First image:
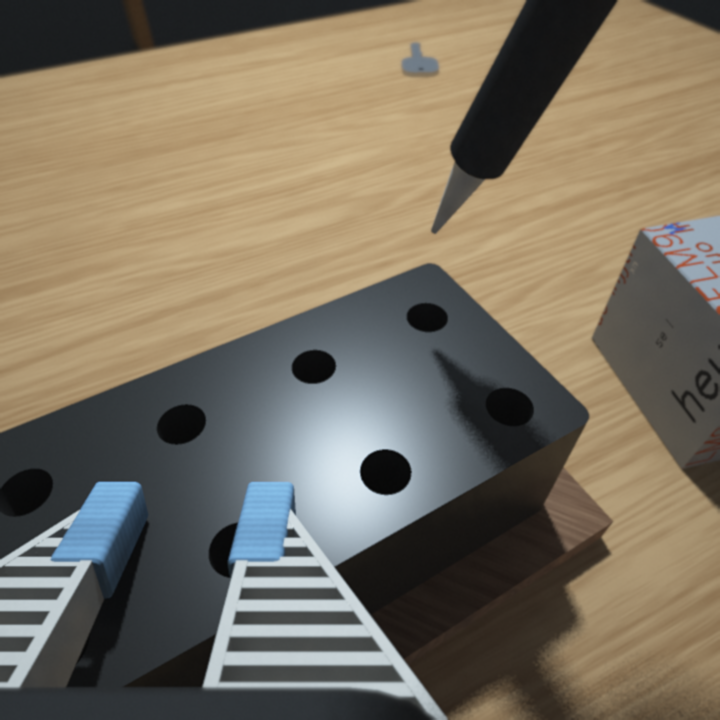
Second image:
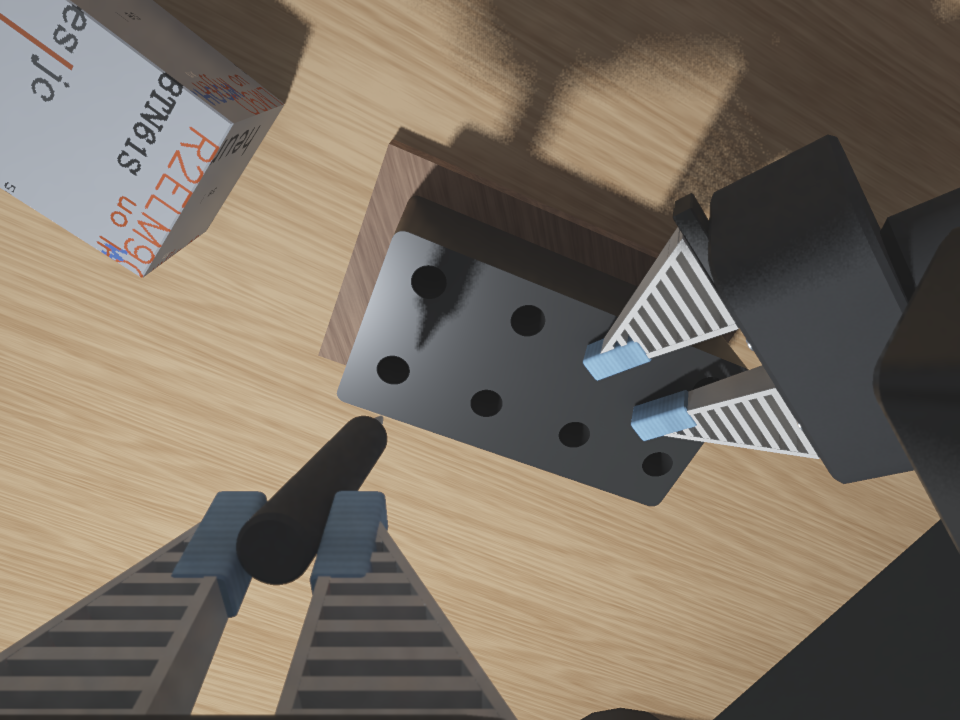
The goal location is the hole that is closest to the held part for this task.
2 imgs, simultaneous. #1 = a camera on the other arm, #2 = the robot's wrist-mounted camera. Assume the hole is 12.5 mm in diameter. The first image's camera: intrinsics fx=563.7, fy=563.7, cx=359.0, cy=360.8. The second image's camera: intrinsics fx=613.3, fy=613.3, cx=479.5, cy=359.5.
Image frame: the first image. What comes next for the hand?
Tilt the held part's rear end 18 deg left and 8 deg away from the camera, pivoting on its tip. Then push it straight in.
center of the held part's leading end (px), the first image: (434, 231)
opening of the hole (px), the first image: (427, 317)
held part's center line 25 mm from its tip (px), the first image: (478, 156)
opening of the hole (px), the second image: (393, 370)
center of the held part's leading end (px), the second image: (380, 418)
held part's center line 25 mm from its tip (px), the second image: (364, 438)
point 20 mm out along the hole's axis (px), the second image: (386, 398)
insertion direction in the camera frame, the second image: [0.00, -0.47, 0.88]
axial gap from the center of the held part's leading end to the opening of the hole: 30.6 mm
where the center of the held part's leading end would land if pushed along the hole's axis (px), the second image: (392, 372)
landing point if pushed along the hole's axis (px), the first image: (424, 314)

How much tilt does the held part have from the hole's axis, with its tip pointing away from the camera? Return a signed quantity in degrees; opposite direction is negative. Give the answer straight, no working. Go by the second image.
19

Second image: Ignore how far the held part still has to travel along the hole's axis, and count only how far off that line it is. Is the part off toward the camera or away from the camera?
away from the camera

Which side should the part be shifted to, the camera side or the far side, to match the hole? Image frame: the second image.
The camera side, 1.2 mm.
